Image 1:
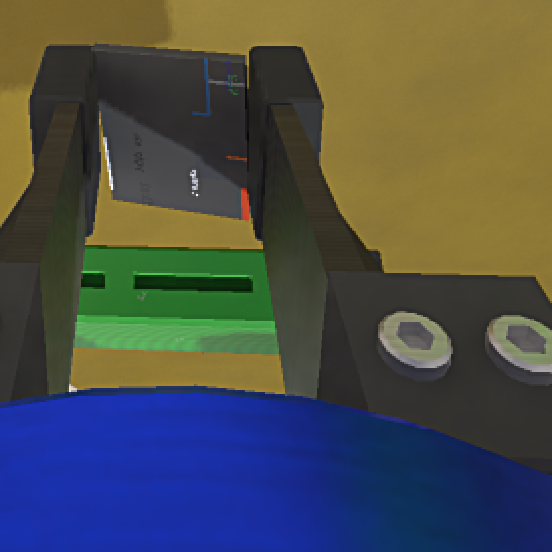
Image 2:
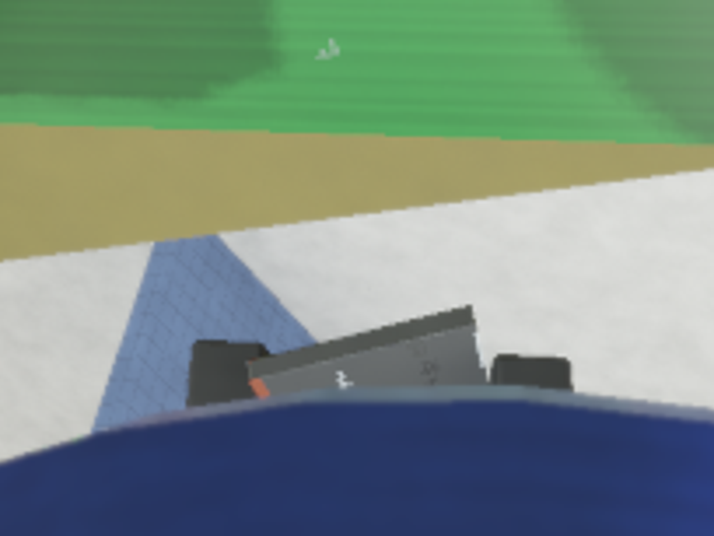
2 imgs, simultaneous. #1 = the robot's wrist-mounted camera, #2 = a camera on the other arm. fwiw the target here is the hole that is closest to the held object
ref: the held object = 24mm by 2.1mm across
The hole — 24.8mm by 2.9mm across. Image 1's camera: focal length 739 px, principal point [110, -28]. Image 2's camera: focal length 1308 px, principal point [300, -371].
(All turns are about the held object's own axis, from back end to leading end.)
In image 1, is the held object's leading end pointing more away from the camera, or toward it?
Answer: Away
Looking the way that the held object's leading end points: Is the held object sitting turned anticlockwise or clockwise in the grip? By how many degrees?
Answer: Clockwise, 14.2 degrees
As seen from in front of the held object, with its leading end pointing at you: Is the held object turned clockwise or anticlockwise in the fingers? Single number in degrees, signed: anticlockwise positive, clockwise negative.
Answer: 14.2
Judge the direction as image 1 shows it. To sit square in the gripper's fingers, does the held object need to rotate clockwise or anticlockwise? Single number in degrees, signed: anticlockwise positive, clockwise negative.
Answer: 14.2
